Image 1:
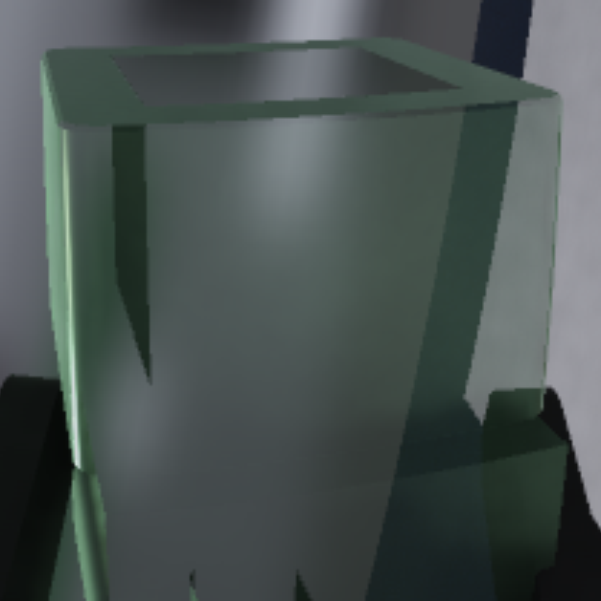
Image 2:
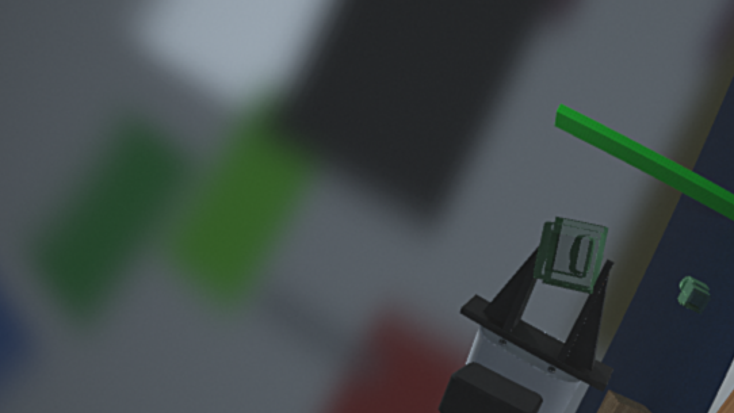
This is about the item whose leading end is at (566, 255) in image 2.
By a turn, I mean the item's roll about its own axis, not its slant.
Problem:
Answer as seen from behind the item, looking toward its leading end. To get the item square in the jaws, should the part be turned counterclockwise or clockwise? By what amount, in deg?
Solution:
15° counterclockwise
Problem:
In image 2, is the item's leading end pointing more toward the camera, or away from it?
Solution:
toward
